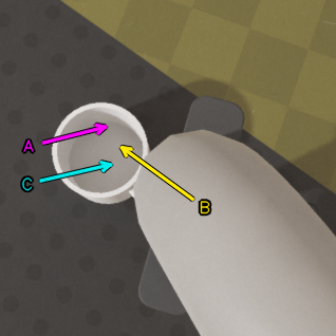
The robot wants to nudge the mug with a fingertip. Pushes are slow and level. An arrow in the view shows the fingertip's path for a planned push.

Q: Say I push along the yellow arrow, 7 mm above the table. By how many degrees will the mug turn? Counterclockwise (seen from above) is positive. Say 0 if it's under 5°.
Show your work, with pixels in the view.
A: The push goes from (192, 199) to (122, 147).
In the view, it goes mostly left.
The center of mass is at (110, 161).
The push's line passes above the center of mass.
Pushing left, above the center of mass, turns it counterclockwise.
Answer: 21
